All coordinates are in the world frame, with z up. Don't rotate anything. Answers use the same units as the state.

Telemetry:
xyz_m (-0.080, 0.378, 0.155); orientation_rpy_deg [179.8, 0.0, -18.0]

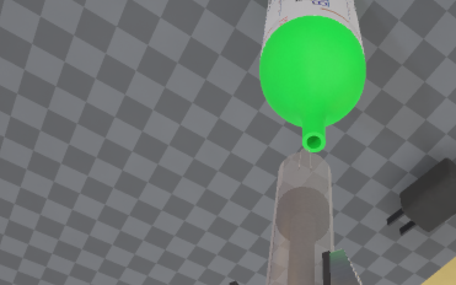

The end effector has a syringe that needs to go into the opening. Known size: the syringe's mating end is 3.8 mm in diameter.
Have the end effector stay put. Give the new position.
(-0.080, 0.378, 0.155)
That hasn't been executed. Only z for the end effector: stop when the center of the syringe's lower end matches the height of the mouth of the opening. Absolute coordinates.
(-0.080, 0.378, 0.147)
